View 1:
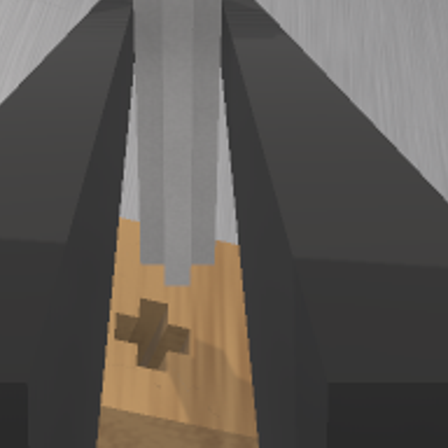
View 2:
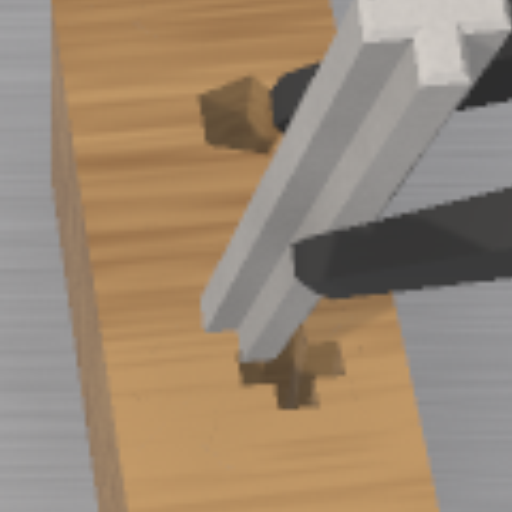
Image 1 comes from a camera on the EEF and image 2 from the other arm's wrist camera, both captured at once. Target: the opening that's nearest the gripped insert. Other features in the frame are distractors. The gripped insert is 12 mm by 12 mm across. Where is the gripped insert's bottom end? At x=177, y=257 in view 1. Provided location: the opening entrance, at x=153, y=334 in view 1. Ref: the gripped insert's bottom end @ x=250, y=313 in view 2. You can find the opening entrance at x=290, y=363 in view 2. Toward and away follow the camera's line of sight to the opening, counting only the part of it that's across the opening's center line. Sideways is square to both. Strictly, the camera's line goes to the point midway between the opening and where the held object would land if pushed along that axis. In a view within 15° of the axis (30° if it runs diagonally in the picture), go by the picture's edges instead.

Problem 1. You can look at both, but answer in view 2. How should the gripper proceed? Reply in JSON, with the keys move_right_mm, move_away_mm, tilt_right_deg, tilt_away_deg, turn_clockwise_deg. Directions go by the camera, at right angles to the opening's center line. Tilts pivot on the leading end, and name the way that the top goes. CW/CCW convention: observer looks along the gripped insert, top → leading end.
{"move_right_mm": 5.8, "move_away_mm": 1.5, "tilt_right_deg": -7, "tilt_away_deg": 16, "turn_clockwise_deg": 1}
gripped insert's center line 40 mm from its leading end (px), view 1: x=177, y=74
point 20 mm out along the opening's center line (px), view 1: x=190, y=254
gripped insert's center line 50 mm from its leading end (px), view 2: x=332, y=179
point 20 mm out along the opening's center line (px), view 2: x=307, y=273
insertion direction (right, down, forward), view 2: [-0.01, 0.41, 0.91]
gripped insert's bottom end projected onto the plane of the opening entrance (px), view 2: x=243, y=366
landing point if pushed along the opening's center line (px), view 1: x=155, y=304
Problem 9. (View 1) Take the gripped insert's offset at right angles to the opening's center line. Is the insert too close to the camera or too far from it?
Too far
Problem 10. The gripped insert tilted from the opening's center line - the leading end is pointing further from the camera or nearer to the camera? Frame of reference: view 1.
further
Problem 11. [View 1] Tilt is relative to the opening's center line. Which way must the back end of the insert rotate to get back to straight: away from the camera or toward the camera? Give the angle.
Away from the camera, 8°
